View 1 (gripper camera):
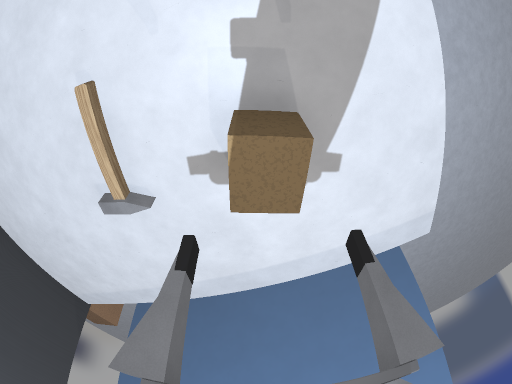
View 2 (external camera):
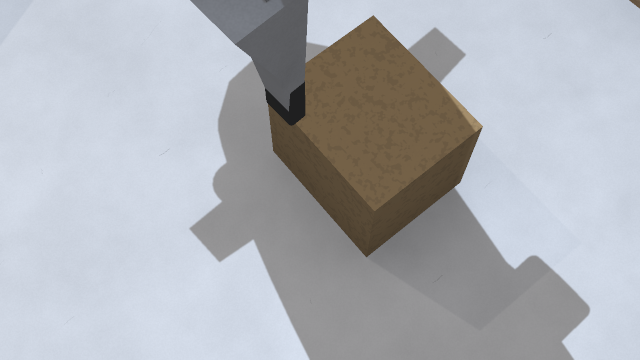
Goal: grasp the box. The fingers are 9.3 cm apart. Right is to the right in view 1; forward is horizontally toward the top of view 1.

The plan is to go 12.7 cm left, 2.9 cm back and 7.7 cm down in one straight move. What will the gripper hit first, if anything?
Nothing
